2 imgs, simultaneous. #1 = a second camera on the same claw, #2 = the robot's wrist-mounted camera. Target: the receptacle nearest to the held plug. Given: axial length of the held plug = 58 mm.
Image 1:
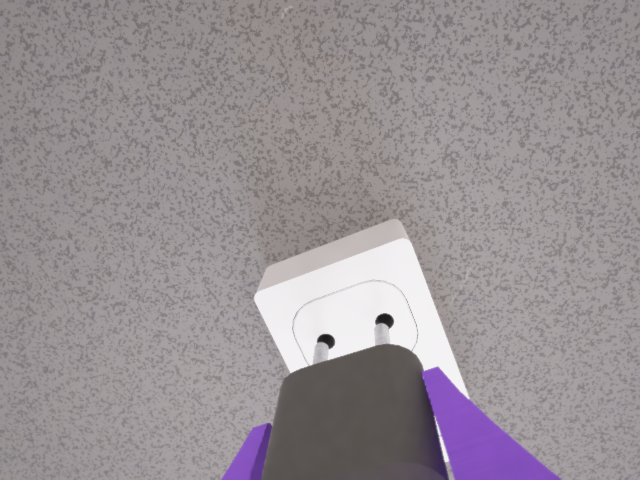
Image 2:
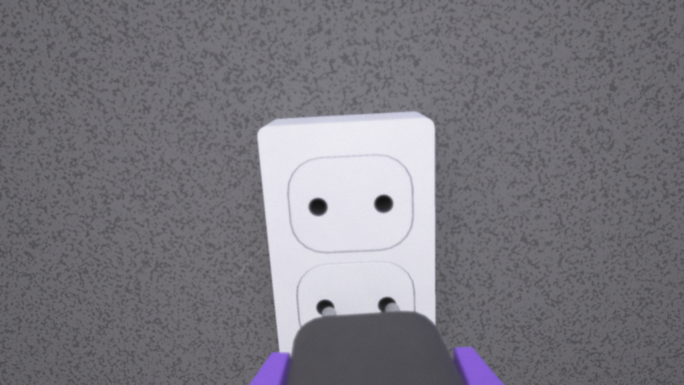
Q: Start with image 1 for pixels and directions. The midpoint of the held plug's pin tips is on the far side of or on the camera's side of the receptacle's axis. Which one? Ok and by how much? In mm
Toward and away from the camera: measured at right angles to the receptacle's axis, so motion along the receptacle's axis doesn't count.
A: 0 mm
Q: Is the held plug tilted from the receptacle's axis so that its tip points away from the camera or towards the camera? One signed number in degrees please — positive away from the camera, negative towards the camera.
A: -4
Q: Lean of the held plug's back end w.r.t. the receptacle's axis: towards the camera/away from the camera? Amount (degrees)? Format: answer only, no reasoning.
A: 4° away
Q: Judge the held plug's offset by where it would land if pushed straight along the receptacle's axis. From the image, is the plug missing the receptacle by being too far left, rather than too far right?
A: Yes
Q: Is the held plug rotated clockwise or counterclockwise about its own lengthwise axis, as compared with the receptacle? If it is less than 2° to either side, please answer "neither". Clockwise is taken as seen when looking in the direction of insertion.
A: neither
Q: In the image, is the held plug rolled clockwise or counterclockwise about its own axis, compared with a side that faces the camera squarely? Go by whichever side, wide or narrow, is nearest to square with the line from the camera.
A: counterclockwise
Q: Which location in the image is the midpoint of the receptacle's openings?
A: (355, 331)
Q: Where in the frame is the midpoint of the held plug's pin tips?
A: (351, 338)
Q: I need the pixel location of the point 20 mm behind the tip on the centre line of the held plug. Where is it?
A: (350, 383)
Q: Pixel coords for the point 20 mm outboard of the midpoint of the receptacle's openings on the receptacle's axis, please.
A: (357, 370)
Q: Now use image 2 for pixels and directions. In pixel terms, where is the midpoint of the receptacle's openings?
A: (356, 306)
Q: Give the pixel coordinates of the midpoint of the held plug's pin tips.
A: (360, 311)
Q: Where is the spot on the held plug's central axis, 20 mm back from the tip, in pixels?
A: (366, 345)
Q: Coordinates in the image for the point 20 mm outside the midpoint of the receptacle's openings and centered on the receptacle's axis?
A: (357, 343)
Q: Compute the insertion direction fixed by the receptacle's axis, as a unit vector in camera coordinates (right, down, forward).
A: [0.02, -0.25, 0.97]
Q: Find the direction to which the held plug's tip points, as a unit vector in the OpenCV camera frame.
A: [-0.03, -0.19, 0.98]
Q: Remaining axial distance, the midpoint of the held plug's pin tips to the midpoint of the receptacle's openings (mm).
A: 3 mm
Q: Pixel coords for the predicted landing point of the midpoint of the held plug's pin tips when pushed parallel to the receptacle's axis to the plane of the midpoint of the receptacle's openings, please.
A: (360, 306)
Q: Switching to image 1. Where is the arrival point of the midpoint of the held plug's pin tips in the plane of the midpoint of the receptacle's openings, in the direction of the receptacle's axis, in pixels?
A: (350, 333)
